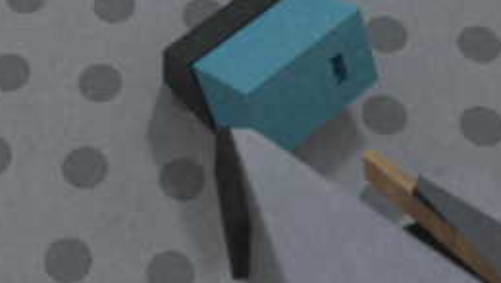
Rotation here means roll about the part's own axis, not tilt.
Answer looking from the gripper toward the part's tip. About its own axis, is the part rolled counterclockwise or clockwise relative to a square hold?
counterclockwise
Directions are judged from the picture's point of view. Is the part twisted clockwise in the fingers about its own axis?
no
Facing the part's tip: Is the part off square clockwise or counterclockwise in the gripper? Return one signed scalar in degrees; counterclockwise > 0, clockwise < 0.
-18
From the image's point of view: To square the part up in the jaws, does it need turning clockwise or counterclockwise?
clockwise
